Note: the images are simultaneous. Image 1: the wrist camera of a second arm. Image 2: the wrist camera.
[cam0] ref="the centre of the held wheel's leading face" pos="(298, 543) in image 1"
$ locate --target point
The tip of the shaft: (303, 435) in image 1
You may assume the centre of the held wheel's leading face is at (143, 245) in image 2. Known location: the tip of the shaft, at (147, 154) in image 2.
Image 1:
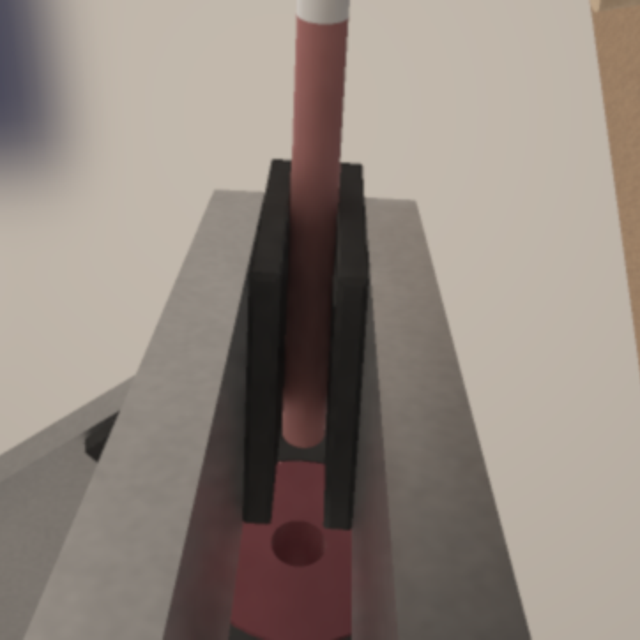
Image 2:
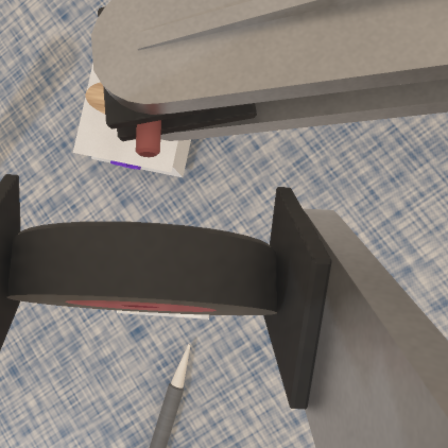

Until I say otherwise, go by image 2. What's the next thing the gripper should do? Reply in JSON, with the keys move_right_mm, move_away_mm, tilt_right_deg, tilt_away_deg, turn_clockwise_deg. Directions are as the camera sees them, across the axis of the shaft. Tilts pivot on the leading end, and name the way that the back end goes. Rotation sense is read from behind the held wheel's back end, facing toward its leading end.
{"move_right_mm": 0.0, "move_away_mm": 0.0, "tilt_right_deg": 0, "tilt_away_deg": 0, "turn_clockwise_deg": 0}
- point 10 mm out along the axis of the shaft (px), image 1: (300, 505)
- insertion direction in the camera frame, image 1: [0.02, -0.90, -0.44]
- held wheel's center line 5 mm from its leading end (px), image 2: (141, 275)
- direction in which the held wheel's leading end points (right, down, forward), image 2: [0.06, -0.96, 0.27]
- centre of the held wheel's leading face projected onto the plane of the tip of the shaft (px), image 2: (147, 154)
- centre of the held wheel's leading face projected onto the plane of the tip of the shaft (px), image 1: (303, 435)
